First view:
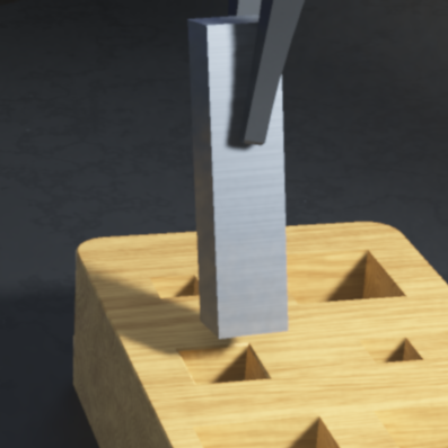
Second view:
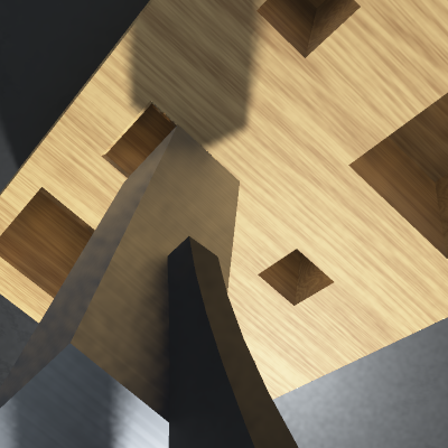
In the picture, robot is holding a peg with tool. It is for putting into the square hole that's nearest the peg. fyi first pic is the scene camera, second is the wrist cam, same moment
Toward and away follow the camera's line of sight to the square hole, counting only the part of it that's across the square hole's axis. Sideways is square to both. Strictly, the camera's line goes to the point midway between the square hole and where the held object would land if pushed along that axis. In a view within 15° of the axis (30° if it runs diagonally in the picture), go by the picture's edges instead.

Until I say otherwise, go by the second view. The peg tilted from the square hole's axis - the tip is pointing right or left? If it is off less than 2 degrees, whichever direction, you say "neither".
neither
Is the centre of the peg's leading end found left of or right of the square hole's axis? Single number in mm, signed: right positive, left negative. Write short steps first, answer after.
Tip at (180, 181), square hole at (157, 157)
Gap along the axis ≈ 10.0 mm
Pushed straight in, it lands at (189, 164)
Its miss has a component of 31.2 px right
Scale that way ≈ 3.44 px/mm
Offset = 31.2 / 3.44 = 9.1 mm
=> +9.1
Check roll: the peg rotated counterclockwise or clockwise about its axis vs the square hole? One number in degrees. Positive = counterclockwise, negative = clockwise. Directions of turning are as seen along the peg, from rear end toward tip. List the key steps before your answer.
Across its tip, its midline runs from (150, 154) to (210, 208)
Matched to the square hole, that would run from (150, 154) to (210, 208)
So it's rolled about 0°
=> 0
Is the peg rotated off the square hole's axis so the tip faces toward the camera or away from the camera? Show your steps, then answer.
Tip at (180, 181)
50 mm back along its center line: (149, 268)
If it were straight, that would be at (123, 302)
The difference has a component of 37.2 px toward the camera
At about 3.42 px/mm, that's 37.2 / 3.42 = 10.9 mm
Its rear end leans asin(10.9 / 50) = 13° that way, so its tip points away from the camera
=> away
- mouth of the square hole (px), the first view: (222, 363)
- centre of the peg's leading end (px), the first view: (243, 325)
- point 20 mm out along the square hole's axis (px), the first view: (226, 307)
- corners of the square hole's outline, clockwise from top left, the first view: (178, 349), (247, 343), (268, 377), (196, 383)
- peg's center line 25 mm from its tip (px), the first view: (241, 250)
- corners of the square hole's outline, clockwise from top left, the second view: (151, 104), (213, 160), (162, 205), (104, 155)
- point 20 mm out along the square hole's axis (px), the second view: (136, 193)
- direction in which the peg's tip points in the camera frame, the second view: [0.19, -0.44, 0.88]
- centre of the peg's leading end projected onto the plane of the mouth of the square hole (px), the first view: (241, 353)
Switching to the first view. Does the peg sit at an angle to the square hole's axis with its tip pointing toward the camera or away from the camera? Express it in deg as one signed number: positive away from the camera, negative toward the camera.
-11
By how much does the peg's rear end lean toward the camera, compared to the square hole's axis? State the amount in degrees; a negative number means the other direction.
-11
